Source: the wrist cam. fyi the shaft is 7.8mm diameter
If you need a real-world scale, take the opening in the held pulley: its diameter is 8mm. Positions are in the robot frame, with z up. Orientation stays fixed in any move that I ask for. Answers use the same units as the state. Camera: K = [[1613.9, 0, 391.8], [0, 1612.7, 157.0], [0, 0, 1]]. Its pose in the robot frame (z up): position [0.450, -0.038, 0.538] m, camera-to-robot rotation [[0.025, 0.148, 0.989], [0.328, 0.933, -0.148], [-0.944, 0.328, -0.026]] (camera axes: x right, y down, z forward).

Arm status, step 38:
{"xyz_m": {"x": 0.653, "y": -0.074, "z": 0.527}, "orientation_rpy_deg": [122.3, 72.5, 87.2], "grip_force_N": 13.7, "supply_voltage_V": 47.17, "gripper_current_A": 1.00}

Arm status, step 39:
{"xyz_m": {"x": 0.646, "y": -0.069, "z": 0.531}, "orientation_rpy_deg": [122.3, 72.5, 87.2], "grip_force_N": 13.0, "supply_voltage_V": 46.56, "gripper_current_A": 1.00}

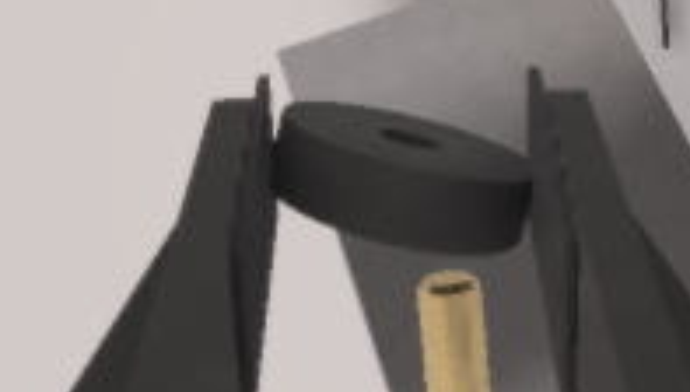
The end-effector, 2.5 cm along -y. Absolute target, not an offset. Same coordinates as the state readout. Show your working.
Now at {"x": 0.646, "y": -0.069, "z": 0.531}
Move by {"x": 0.000, "y": -0.025, "z": 0.000}
x: 0.646 + 0.000 = 0.646
y: -0.069 - 0.025 = -0.094
z: 0.531 + 0.000 = 0.531
Final answer: {"x": 0.646, "y": -0.094, "z": 0.531}

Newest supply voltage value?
46.56 V

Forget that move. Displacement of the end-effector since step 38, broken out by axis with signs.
{"x": -0.007, "y": 0.005, "z": 0.004}
